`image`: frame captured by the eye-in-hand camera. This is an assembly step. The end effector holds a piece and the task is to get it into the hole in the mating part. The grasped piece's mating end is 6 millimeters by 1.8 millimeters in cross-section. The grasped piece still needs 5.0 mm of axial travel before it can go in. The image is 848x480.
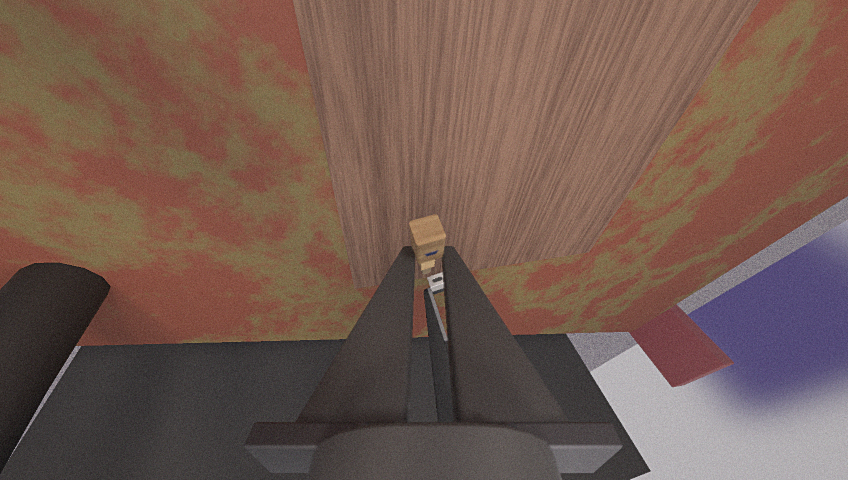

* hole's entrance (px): [437, 279]
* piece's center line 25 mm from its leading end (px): [426, 256]
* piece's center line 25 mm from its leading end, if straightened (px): [422, 261]
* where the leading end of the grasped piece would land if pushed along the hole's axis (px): [427, 274]
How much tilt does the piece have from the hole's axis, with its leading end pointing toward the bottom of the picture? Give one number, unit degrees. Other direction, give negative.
7
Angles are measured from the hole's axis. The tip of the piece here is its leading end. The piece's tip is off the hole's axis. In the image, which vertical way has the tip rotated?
Down
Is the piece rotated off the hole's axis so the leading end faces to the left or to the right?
left
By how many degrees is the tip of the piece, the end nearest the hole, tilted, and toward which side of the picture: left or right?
5° to the left
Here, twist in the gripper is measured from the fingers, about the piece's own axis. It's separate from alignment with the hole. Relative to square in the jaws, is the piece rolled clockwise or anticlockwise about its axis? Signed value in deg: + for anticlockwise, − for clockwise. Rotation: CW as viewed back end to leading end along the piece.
18
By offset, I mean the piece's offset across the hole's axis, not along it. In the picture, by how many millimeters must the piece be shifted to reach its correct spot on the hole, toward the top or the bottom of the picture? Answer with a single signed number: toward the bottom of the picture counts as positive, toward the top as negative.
+3 mm
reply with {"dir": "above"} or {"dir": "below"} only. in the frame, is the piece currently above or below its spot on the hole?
{"dir": "above"}
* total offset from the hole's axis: 7 mm
